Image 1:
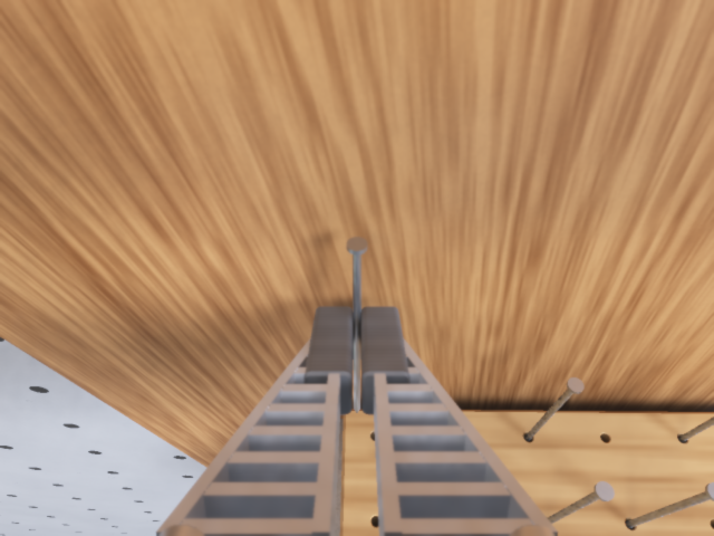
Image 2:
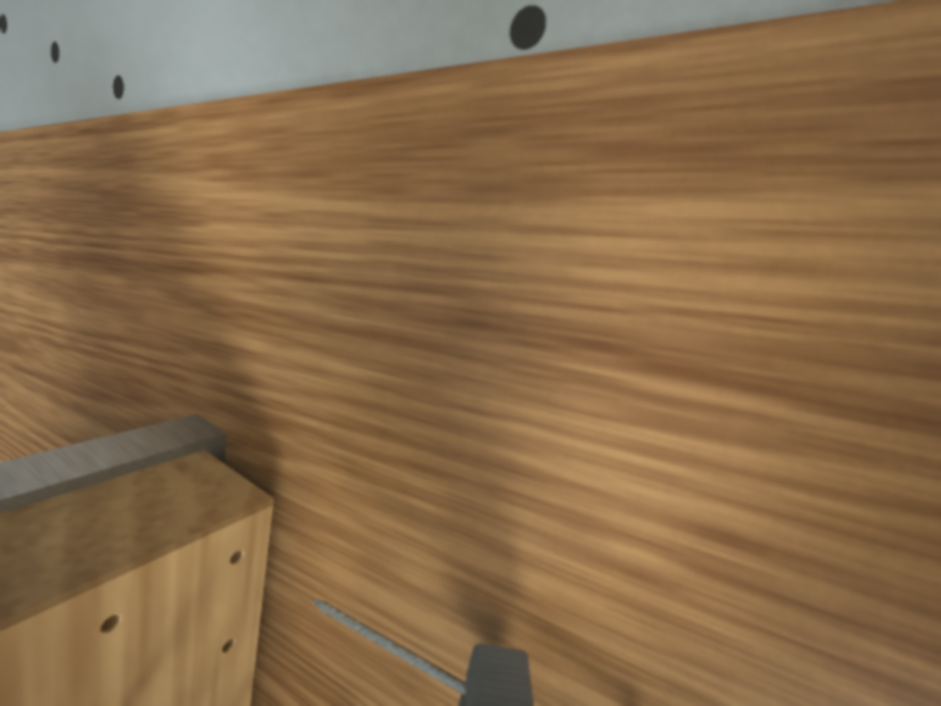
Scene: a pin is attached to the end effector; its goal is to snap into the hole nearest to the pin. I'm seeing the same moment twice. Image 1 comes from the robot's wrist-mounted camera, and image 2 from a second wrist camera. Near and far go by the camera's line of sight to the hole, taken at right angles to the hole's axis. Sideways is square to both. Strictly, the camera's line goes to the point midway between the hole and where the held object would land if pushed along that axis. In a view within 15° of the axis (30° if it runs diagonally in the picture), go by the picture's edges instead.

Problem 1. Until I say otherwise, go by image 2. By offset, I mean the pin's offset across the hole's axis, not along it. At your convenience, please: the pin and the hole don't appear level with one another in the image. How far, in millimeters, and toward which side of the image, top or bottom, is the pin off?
Toward the top, 2.5 mm
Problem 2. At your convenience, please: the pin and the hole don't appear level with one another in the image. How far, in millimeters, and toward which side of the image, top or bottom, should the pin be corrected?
Toward the bottom, 2.5 mm
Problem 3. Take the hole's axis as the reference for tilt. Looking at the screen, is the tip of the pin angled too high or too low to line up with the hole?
Too low
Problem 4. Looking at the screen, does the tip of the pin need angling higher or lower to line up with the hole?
Higher
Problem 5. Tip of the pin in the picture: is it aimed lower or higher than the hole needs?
lower
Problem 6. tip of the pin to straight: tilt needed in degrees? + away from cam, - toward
+5.1°
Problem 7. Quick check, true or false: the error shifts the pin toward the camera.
True
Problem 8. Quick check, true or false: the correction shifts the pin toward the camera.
False
